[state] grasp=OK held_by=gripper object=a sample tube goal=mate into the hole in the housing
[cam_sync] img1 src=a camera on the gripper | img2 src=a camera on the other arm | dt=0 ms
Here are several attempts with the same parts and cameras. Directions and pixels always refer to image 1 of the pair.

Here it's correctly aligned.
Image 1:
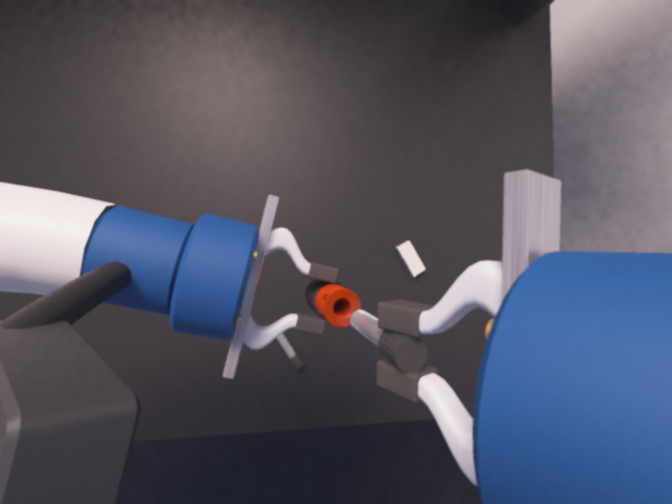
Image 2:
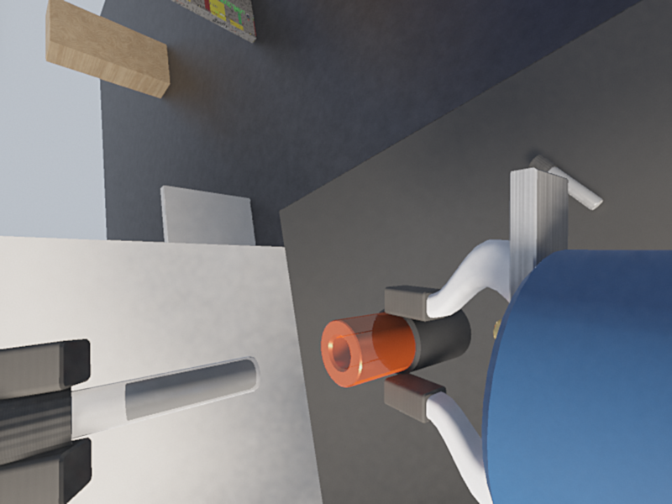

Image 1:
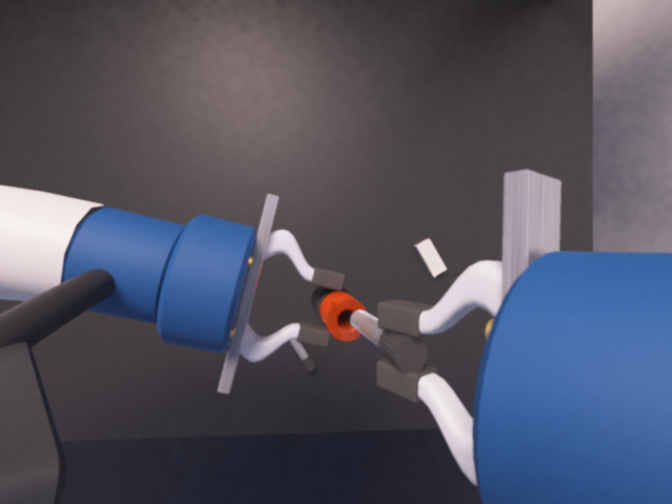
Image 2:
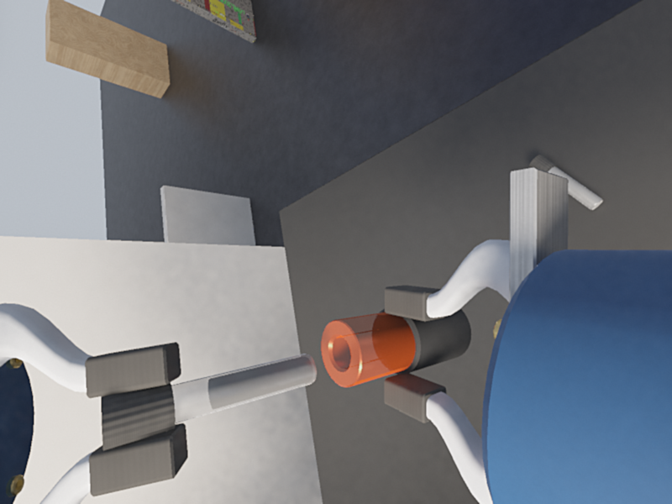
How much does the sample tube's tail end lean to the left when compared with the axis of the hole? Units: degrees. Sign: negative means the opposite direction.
-4

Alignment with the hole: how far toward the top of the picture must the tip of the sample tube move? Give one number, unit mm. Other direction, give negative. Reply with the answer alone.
-2.8

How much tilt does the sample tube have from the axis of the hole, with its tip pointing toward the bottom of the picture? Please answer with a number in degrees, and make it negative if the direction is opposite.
1
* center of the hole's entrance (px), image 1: (347, 320)
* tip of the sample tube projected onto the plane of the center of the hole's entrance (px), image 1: (354, 314)
